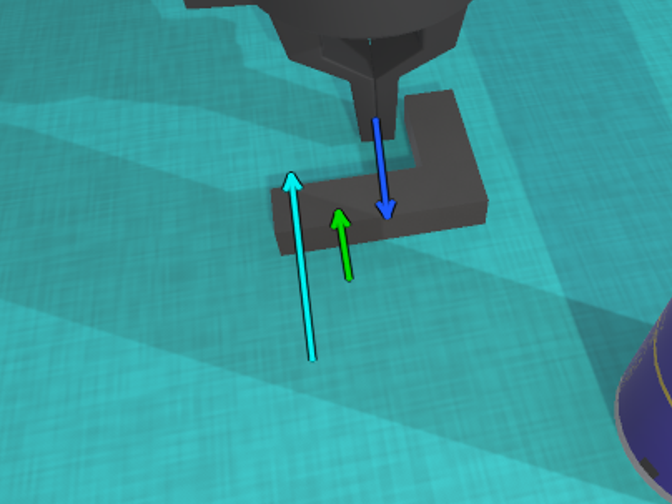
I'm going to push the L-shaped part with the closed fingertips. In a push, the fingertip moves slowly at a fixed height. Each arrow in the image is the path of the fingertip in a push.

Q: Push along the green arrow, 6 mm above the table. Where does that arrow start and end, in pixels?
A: From [349, 278] to [338, 212]

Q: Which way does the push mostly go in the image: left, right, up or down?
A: up

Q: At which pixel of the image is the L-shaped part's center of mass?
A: [400, 182]

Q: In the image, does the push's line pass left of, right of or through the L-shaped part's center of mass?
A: Left of it

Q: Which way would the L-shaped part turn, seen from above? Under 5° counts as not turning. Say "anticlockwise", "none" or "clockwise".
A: clockwise
